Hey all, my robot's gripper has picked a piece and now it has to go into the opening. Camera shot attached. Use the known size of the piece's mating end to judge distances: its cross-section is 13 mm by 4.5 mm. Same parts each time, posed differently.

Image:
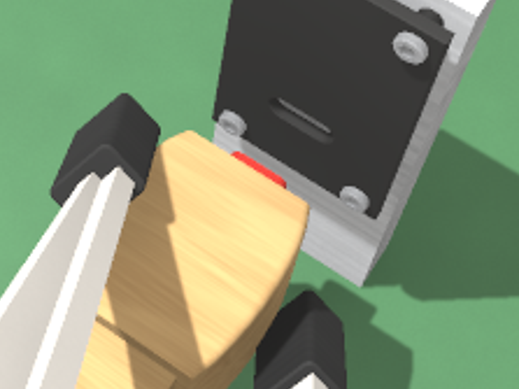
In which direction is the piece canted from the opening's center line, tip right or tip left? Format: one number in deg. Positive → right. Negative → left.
0.0
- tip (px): [260, 169]
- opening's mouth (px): [300, 120]
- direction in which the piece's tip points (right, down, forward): [0.57, -0.66, 0.49]

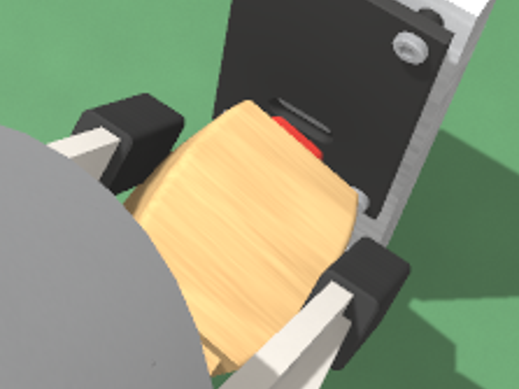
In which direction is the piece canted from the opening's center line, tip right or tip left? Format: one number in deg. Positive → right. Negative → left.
0.9
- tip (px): [297, 137]
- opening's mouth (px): [300, 120]
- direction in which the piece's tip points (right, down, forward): [0.59, -0.67, 0.46]

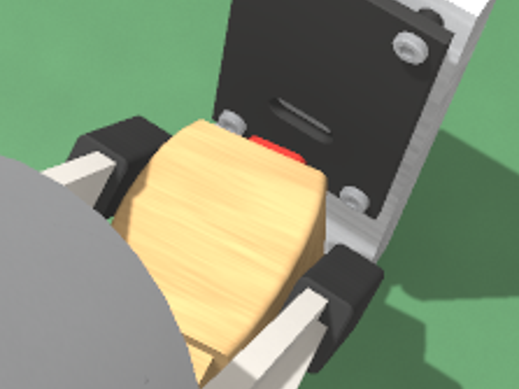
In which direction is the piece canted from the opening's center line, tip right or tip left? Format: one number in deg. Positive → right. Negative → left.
-5.0
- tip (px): [278, 150]
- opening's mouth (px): [300, 120]
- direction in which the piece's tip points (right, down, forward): [0.50, -0.72, 0.49]

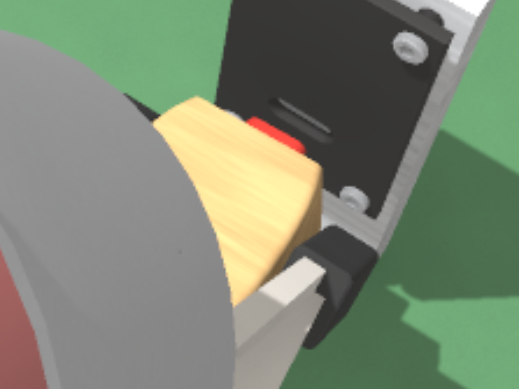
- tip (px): [278, 134]
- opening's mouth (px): [300, 120]
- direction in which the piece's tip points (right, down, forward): [0.58, -0.70, 0.43]

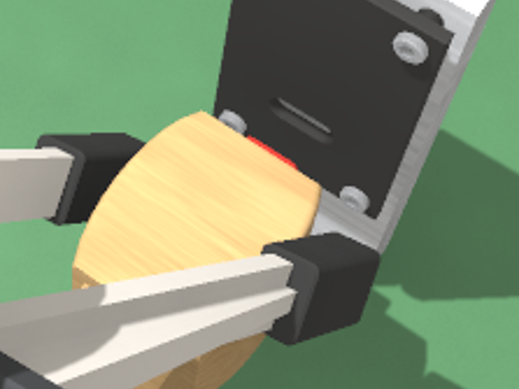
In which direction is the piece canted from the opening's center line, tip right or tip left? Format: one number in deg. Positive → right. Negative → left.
1.7
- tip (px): [271, 155]
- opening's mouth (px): [300, 120]
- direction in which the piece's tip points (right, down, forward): [0.59, -0.63, 0.51]

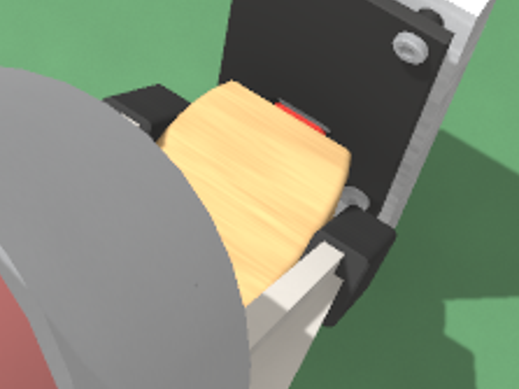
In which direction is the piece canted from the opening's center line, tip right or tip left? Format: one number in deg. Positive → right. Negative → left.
0.0
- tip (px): [299, 121]
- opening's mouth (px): [300, 120]
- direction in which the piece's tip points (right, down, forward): [0.57, -0.66, 0.49]

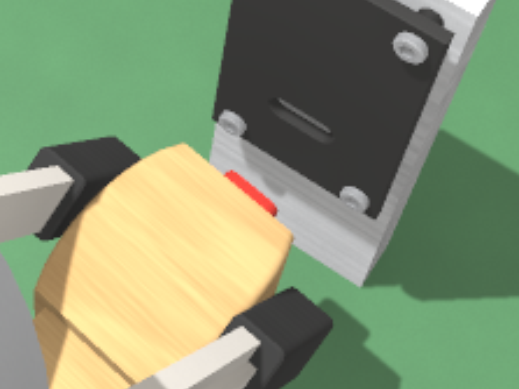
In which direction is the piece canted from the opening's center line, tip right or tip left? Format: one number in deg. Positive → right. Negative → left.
7.6
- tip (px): [253, 191]
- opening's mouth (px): [300, 120]
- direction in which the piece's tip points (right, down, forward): [0.67, -0.59, 0.44]
